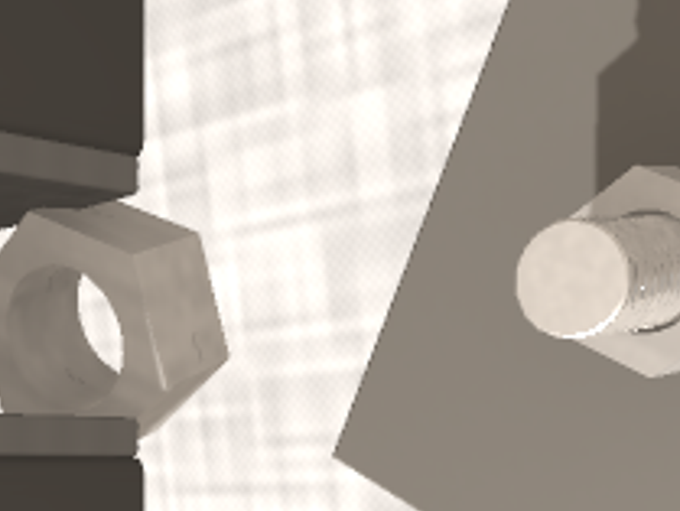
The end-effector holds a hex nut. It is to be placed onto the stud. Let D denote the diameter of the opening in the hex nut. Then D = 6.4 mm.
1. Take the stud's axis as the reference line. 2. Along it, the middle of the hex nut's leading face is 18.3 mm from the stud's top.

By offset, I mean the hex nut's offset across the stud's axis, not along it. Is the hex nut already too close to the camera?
No
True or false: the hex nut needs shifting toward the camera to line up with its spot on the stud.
True
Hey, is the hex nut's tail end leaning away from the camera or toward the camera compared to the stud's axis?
Toward
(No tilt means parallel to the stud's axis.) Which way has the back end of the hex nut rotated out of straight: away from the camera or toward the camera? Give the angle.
Toward the camera, 6°
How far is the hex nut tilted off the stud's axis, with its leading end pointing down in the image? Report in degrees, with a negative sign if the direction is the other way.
-10
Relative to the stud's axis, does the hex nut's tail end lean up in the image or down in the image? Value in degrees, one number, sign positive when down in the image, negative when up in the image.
10
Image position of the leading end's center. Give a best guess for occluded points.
(133, 311)
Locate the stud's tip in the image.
(569, 278)
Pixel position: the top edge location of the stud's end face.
(566, 218)
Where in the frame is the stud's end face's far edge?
(513, 283)
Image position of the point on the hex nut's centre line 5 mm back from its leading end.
(64, 337)
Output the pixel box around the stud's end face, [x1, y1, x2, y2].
[513, 217, 628, 339]
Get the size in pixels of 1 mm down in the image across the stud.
20.9
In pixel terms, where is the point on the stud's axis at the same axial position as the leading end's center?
(347, 298)
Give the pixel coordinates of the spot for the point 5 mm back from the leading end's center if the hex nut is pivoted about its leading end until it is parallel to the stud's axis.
(52, 318)
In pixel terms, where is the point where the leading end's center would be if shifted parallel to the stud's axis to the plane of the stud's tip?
(364, 291)
